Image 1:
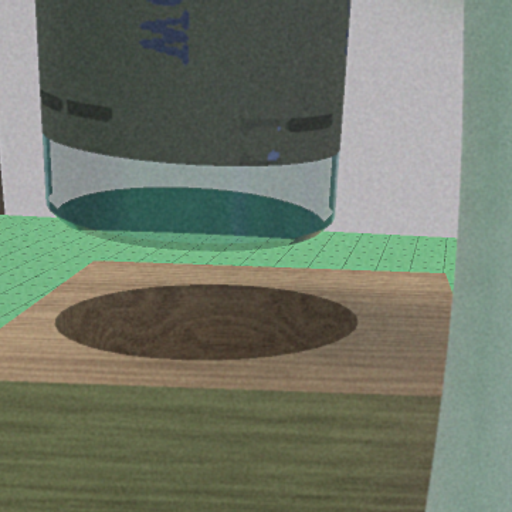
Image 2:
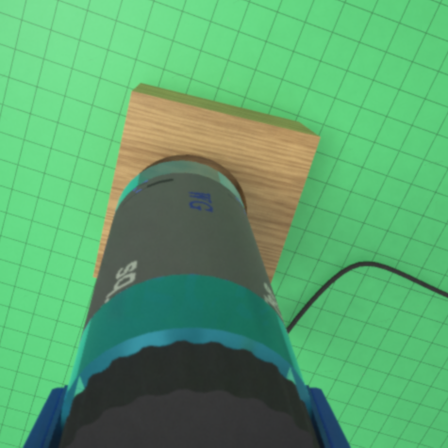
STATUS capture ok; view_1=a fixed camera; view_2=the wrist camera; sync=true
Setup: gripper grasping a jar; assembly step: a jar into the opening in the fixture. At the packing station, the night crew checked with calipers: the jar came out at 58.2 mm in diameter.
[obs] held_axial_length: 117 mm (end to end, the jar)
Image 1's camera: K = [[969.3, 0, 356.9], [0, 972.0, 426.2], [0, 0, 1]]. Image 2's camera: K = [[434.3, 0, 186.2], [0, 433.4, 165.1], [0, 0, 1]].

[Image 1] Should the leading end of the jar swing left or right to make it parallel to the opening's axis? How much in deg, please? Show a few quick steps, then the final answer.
Leading end at [194, 215]
30 mm back along its center line: [195, 61]
If it were straight, that would be at [189, 60]
The difference has a component of 5.9 px right
At about 5.21 px/mm, that's 5.9 / 5.21 = 1.1 mm
Its tail end leans asin(1.1 / 30) = 2° that way, so its leading end points left
Final answer: 2° right
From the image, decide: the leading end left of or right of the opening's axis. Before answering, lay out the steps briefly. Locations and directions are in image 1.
Leading end at [194, 215], opening at [209, 317]
Gap along the axis ≈ 20.0 mm
Pushed straight in, it lands at [196, 310]
Its miss has a component of 13.2 px left
Scale that way ≈ 4.79 px/mm
Offset = 13.2 / 4.79 = 2.8 mm
Final answer: left
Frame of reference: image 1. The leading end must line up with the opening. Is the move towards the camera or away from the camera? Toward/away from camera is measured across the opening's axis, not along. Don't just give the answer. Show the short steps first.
Image 1: leading end at [194, 215], opening at [209, 317]
Image 2: leading end at [180, 219], opening at [185, 214]
Let g be the gap along the axis, d the offset away from image 1's camera, and s the offset to the right in image 1
s ≈ -2.8 mm
In image 1 it looks 20.8 mm out along the axis: 0.97 g + 0.25 d = 20.8
In image 2 it looks 2.2 mm out along the axis: 0.38 g - 0.92 d + 0.06 s = 2.2
Solving: g = 20.0 mm, d = 5.7 mm
Final answer: towards
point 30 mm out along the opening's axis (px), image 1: [206, 169]
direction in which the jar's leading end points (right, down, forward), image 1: [-0.08, 0.90, 0.42]
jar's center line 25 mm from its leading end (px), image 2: [181, 248]
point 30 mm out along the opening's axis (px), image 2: [185, 240]
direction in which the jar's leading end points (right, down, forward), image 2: [-0.03, -0.36, 0.93]
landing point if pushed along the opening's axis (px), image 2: [180, 203]
